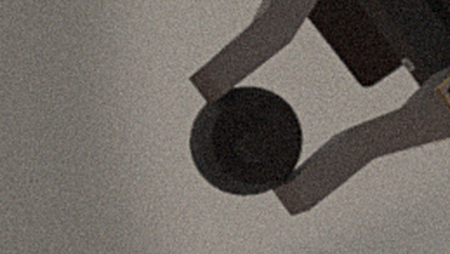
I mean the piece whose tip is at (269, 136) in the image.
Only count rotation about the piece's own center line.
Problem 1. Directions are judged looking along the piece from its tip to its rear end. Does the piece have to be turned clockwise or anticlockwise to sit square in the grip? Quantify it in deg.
0°
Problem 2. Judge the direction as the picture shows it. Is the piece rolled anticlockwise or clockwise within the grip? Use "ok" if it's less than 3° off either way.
ok
